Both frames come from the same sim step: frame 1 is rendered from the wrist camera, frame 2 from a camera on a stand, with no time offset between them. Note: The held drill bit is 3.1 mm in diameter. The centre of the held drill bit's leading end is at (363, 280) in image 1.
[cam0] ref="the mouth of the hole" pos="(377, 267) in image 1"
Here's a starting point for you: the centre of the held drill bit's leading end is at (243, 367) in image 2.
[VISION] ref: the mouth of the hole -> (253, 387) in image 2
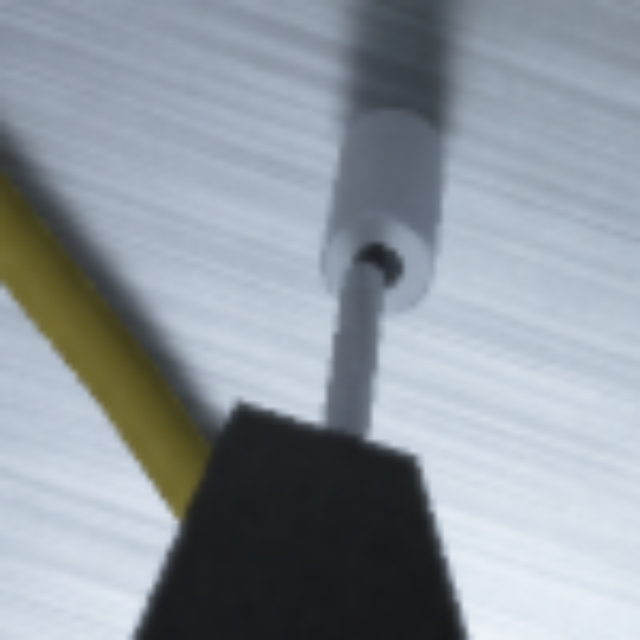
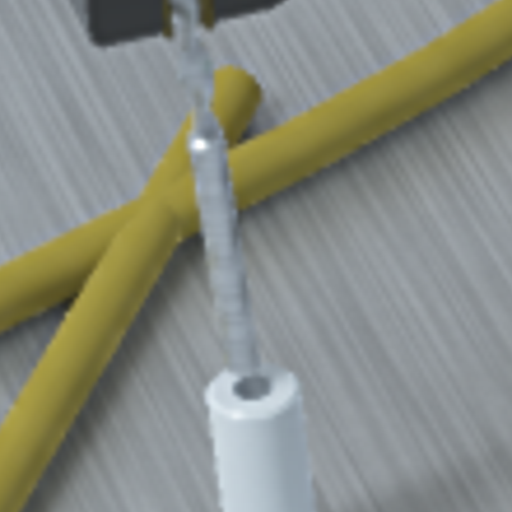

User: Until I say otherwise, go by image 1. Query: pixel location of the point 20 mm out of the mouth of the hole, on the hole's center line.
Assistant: (359, 389)

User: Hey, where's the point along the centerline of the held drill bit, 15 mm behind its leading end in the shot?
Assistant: (351, 379)

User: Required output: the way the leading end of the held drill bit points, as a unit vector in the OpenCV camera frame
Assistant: [0.03, -0.55, 0.83]

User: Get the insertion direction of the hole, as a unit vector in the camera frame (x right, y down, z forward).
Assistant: [0.04, -0.52, 0.85]

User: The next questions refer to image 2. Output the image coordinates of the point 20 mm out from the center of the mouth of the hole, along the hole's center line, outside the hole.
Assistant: (228, 197)

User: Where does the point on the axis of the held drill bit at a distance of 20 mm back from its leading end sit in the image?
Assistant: (212, 180)

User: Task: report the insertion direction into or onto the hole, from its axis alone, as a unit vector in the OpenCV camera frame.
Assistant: [0.00, 0.68, 0.73]

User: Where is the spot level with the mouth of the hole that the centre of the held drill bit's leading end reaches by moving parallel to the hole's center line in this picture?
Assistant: (245, 384)

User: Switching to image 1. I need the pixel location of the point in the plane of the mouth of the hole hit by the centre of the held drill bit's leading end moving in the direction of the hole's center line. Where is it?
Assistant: (365, 269)

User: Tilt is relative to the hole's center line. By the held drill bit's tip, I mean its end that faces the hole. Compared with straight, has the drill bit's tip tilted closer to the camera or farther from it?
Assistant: Closer to the camera.

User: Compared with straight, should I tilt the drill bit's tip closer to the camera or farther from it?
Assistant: Farther from the camera.

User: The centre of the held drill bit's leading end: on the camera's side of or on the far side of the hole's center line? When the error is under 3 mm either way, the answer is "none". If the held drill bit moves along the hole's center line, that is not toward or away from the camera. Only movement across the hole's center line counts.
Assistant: none

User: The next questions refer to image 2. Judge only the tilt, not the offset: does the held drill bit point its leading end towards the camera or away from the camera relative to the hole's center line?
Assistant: Away

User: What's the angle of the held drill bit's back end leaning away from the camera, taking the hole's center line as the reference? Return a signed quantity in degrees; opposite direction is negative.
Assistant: -2
